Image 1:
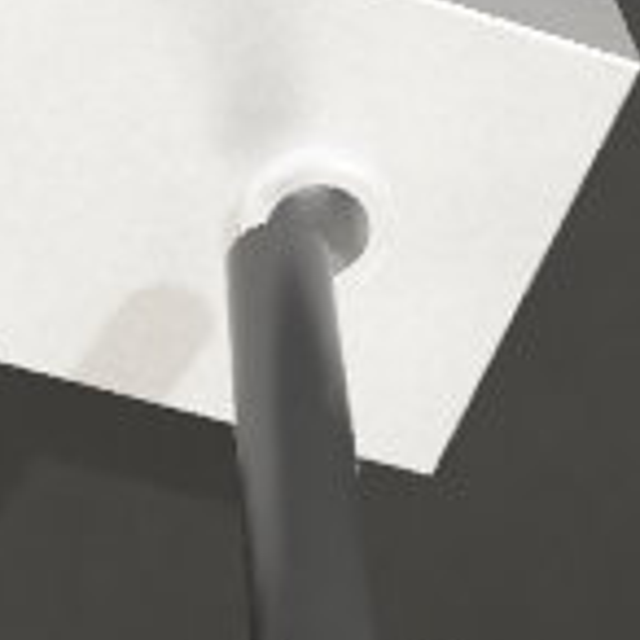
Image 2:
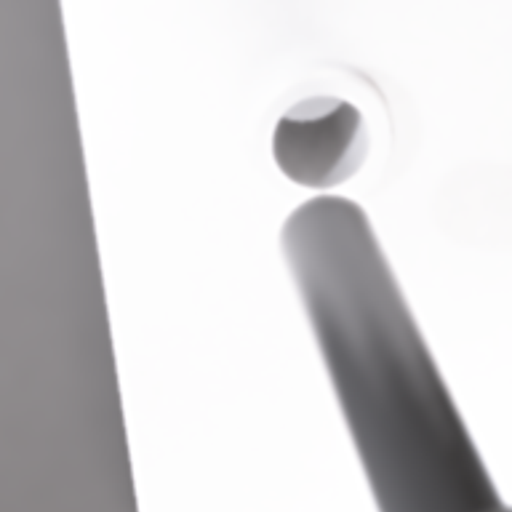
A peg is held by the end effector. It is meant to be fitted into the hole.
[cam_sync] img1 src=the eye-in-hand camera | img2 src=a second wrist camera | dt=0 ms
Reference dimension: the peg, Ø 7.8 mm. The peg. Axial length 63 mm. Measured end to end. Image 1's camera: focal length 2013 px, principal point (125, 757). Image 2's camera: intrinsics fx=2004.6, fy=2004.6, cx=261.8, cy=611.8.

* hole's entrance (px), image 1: (317, 233)
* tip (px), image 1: (277, 266)
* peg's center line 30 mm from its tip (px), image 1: (305, 548)
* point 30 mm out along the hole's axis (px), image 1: (352, 464)
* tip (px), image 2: (325, 240)
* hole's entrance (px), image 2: (321, 143)
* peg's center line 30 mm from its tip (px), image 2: (410, 441)
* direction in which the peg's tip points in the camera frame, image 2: [-0.15, -0.57, 0.80]
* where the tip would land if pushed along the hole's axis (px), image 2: (315, 192)
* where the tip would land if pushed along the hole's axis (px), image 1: (270, 209)
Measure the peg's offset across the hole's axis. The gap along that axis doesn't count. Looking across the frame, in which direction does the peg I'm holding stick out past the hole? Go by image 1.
To the left.
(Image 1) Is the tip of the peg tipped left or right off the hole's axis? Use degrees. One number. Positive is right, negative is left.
+1
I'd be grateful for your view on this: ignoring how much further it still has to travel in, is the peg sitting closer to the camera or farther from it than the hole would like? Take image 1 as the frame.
closer
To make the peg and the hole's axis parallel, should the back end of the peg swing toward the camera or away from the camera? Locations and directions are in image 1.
toward
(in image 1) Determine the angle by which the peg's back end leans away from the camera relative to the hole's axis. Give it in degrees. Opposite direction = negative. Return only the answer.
+5
